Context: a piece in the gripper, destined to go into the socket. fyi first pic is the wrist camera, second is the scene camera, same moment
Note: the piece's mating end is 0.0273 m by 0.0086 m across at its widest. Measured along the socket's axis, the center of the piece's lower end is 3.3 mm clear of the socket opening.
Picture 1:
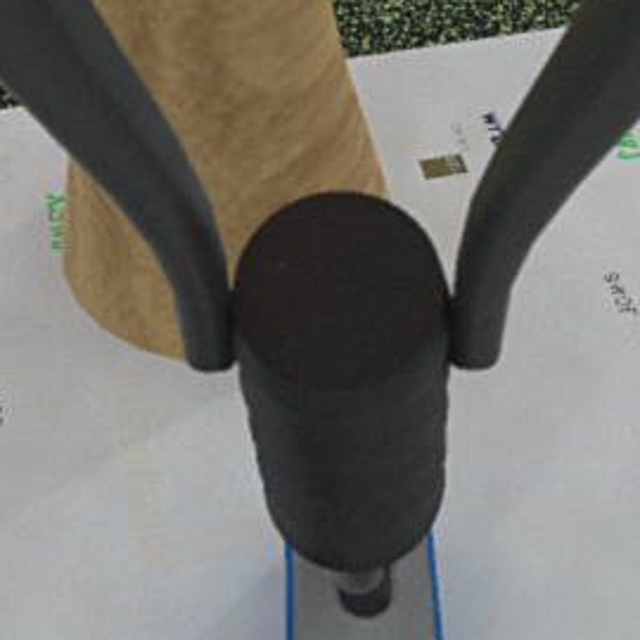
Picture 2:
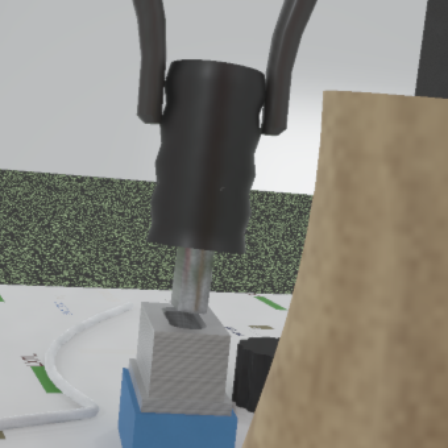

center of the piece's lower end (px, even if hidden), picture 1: [357, 522]
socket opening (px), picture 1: [362, 541]
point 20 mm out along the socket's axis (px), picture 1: [363, 477]
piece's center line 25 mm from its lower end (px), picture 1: [351, 452]
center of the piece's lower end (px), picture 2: [188, 308]
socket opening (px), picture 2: [183, 317]
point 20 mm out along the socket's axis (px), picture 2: [189, 250]
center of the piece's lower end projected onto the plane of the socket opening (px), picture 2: [187, 319]
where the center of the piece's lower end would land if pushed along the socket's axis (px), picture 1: [357, 531]

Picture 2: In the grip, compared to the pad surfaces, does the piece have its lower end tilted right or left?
left

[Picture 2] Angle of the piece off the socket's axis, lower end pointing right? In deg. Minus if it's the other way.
-1

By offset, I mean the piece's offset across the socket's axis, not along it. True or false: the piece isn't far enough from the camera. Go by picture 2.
True

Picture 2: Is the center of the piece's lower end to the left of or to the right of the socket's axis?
right

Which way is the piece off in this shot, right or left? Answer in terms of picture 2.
It's off to the right.

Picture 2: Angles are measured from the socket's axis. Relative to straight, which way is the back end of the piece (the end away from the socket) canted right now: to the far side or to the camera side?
Far side

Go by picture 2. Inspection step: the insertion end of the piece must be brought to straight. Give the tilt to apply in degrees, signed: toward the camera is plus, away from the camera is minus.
-6°
